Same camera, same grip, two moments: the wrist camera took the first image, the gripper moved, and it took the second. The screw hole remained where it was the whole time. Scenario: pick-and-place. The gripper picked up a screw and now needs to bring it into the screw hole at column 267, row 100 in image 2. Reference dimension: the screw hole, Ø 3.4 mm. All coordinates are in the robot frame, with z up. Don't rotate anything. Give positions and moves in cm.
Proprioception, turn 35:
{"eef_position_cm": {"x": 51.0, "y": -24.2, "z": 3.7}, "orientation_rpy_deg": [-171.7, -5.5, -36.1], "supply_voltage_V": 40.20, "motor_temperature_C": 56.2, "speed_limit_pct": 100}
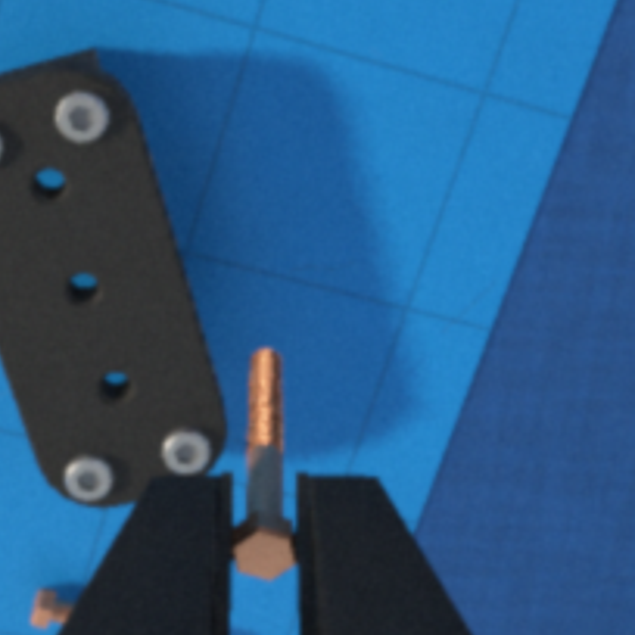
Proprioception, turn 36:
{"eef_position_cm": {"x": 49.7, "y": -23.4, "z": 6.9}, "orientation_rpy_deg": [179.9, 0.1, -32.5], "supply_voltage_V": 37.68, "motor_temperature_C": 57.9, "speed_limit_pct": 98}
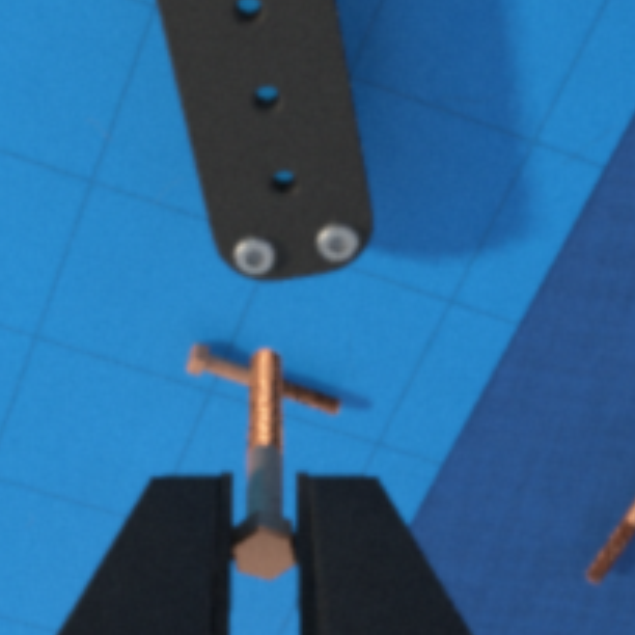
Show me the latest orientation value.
[179.9, 0.1, -32.5]
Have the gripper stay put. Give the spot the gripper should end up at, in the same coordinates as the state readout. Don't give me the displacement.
{"x": 49.7, "y": -23.4, "z": 6.9}
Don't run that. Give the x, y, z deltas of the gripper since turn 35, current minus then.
{"x": -1.3, "y": 0.8, "z": 3.2}
